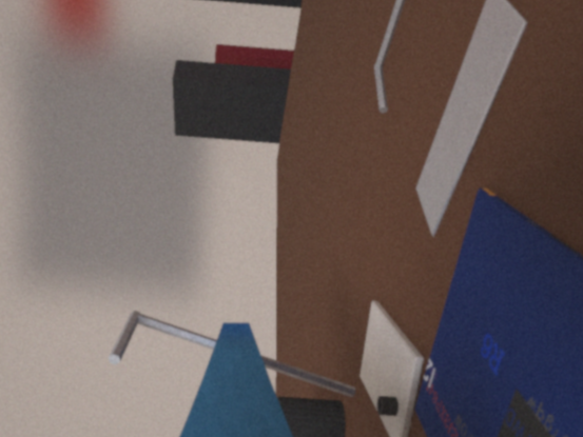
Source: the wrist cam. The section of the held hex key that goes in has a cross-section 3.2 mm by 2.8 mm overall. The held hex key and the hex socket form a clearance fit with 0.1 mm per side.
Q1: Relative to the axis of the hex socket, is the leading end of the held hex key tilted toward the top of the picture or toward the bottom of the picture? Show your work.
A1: Leading end at (353, 392)
50 mm back along its center line: (202, 340)
If it were straight, that would be at (193, 381)
The difference has a component of 40.6 px toward the top of the picture
At about 3.29 px/mm, that's 40.6 / 3.29 = 12.3 mm
Its back end leans asin(12.3 / 50) = 14° that way, so its leading end points toward the bottom of the picture
Final answer: Down
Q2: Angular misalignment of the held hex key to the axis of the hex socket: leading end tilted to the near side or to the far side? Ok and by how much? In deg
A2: 8° to the far side
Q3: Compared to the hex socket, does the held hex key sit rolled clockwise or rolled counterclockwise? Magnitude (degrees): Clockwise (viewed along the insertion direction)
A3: Can't tell exactly from this view: somewhere between 16° clockwise and 31° counterclockwise. I'd look again from closer, or from another side.
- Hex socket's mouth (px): (379, 405)
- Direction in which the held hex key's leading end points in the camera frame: [0.94, 0.33, 0.11]
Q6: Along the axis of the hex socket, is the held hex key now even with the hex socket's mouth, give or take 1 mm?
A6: No
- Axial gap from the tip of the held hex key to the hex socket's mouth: 8.0 mm
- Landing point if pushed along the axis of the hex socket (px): (379, 394)
